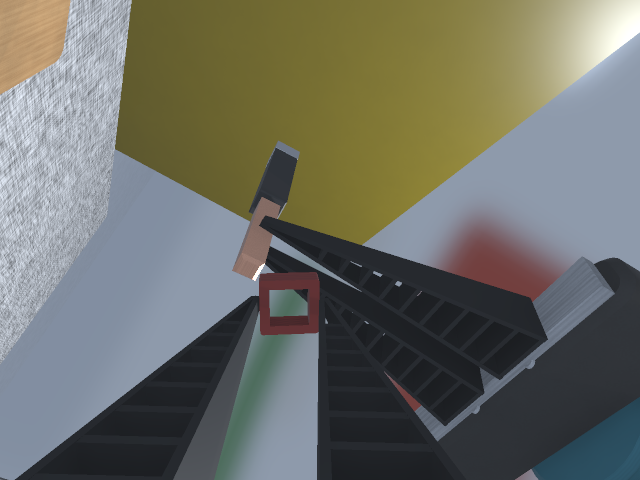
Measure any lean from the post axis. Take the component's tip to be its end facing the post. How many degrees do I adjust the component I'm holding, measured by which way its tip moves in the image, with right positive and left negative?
5°
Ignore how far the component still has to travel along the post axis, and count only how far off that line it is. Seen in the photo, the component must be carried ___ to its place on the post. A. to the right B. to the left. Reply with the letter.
B
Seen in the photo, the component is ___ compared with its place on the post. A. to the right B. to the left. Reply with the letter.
A
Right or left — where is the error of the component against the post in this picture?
Right
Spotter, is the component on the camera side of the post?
No
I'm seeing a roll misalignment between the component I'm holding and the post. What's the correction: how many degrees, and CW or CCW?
27° CW
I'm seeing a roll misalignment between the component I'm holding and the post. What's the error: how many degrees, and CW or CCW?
27° CCW
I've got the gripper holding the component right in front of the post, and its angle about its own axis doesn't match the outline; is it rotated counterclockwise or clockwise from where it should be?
It's rotated 27° counterclockwise from where it should be.
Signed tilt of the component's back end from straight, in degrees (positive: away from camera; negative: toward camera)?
-16°
